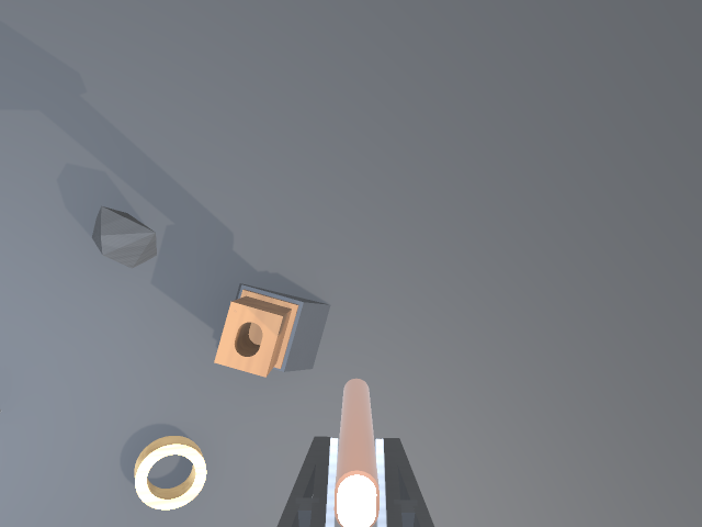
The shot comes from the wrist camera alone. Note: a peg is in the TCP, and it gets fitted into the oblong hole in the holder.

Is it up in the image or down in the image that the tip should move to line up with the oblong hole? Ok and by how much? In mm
Up, 17.6 mm

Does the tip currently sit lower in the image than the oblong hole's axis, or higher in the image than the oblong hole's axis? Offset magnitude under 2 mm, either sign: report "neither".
Lower

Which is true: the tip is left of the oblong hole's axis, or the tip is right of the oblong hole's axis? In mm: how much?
Right, 37.4 mm

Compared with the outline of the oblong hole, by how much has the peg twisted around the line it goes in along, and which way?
Anticlockwise, 15°.

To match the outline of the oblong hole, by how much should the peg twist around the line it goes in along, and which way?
Clockwise, 15°.

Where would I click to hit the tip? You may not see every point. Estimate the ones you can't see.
[356, 395]

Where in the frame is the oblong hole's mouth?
[248, 339]

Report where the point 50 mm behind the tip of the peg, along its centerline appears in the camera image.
[356, 446]

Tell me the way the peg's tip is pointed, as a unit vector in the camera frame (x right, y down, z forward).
[0.01, -0.01, 1.00]

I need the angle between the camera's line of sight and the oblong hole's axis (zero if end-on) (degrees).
14°

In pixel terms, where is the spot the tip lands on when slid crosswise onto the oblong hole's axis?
[244, 343]

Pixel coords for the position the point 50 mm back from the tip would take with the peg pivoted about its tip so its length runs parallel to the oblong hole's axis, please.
[356, 446]

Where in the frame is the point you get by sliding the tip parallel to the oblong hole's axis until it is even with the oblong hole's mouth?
[356, 390]
